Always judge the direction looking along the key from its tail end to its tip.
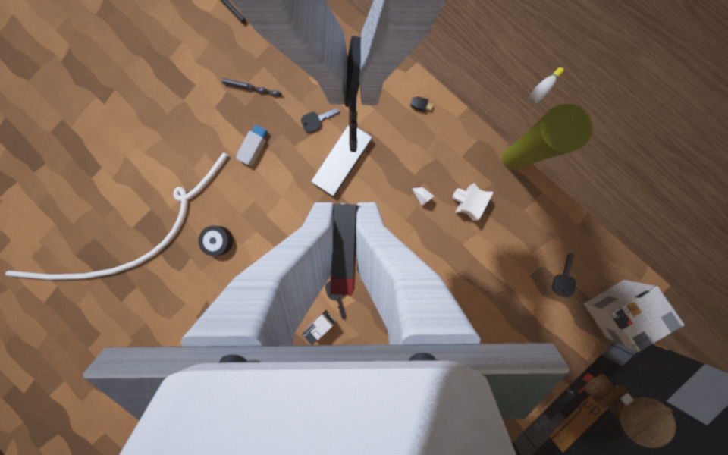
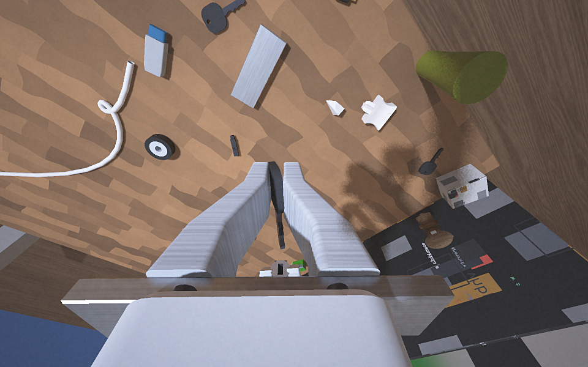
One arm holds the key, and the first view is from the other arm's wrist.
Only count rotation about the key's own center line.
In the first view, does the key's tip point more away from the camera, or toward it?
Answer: toward
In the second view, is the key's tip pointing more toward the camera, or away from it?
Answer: away
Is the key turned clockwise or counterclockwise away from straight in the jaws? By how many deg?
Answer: 15 degrees counterclockwise
